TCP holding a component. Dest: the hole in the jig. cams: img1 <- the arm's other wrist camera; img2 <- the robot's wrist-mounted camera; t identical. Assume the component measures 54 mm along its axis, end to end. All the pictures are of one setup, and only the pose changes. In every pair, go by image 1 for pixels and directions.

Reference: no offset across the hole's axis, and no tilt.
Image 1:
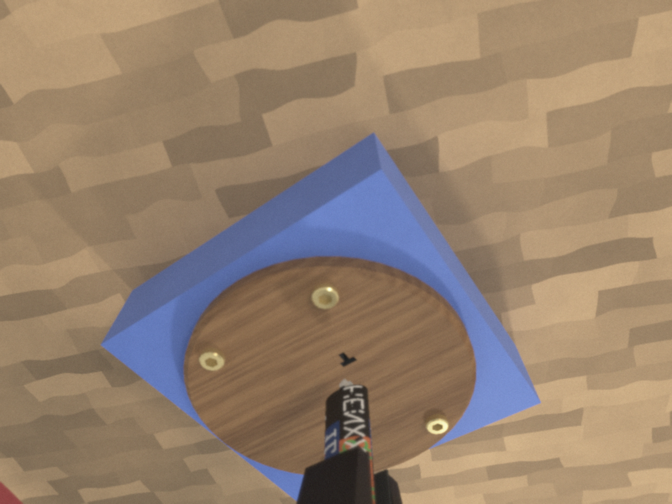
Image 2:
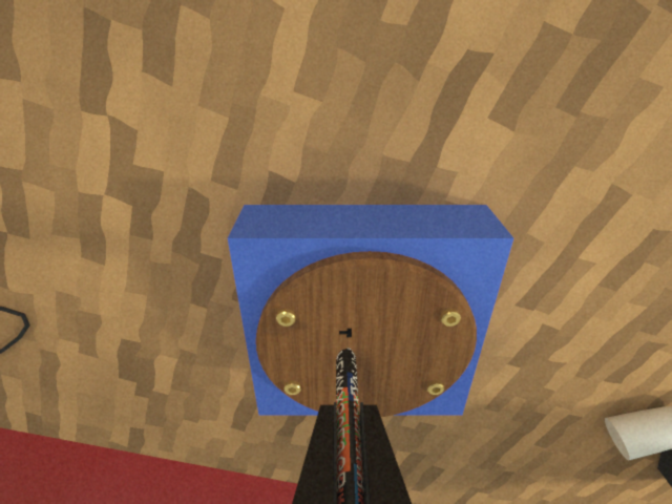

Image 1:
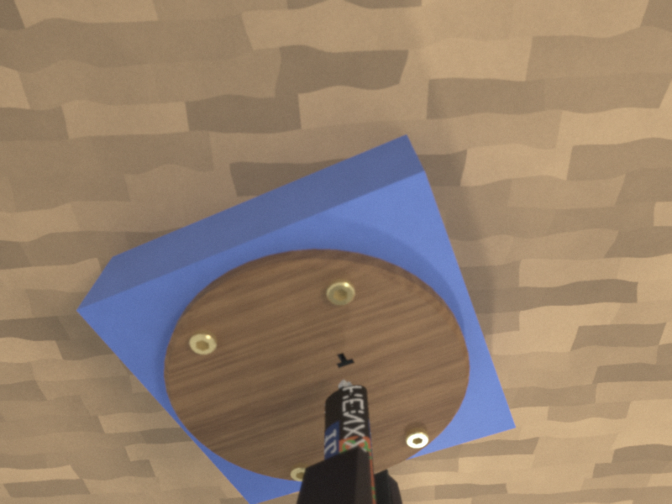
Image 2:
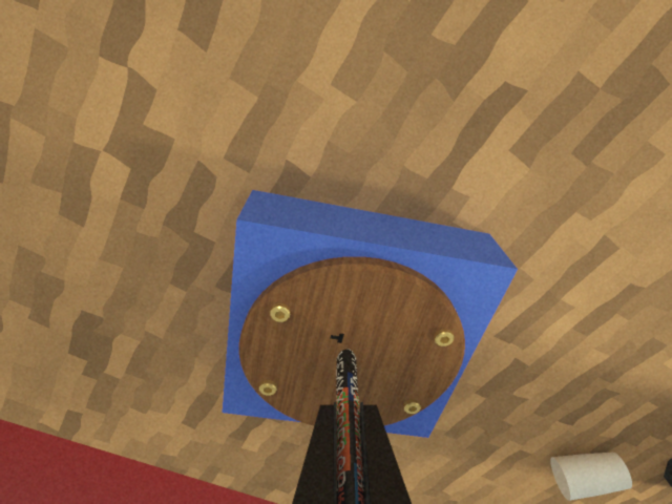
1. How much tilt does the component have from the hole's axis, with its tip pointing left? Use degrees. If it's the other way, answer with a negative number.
-1
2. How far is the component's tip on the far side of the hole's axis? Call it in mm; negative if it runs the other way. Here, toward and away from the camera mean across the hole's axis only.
+4
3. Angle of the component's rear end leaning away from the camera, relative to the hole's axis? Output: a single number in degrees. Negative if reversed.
0
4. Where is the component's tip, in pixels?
[345, 382]
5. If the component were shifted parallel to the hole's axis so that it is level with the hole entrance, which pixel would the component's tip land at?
[344, 369]
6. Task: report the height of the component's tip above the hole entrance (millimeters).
5

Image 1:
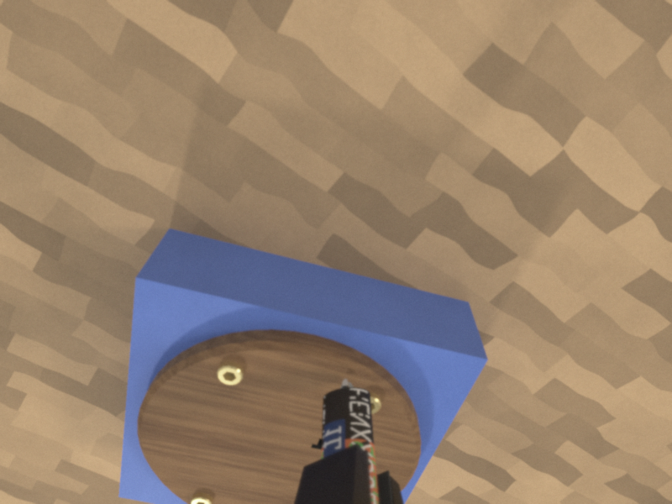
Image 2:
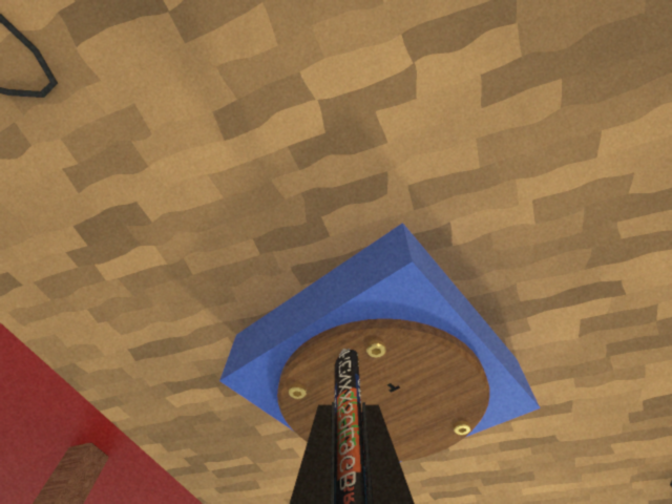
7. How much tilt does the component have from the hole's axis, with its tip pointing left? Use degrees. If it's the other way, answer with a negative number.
+2
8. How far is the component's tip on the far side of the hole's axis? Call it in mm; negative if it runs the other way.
-27
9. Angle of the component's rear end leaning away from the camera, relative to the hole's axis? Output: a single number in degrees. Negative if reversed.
+1
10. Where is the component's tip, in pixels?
[346, 381]
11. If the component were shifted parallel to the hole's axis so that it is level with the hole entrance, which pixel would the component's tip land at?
[346, 377]
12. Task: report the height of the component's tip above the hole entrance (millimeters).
2

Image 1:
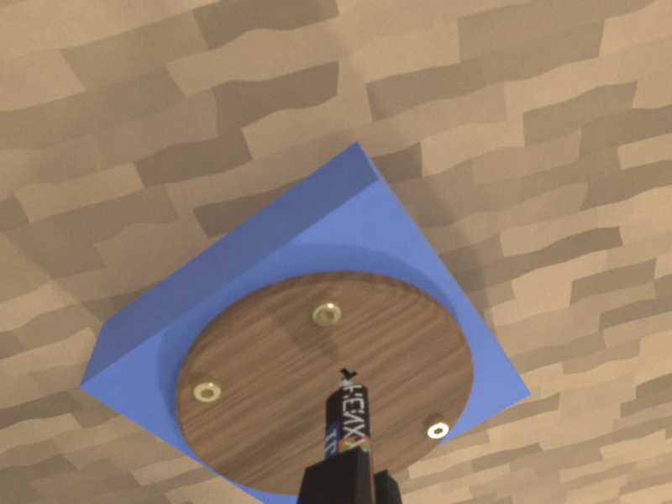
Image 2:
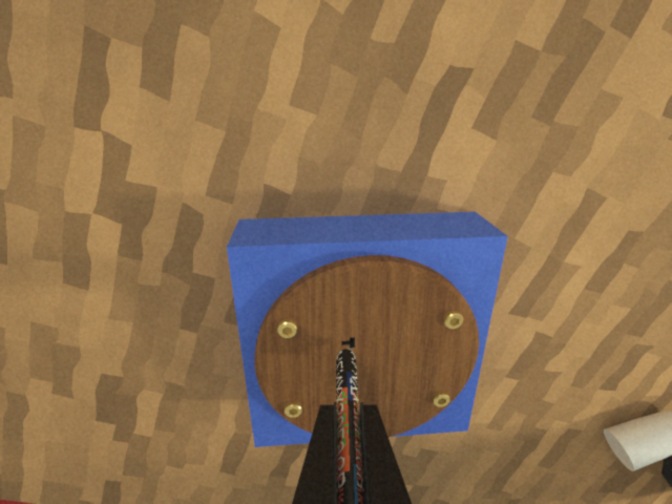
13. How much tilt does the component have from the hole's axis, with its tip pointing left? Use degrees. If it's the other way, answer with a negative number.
-8
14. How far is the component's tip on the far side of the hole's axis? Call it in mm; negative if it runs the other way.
-1
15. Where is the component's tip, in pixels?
[346, 381]
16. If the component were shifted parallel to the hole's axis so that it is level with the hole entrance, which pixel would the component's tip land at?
[343, 371]
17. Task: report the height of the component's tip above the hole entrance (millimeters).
4
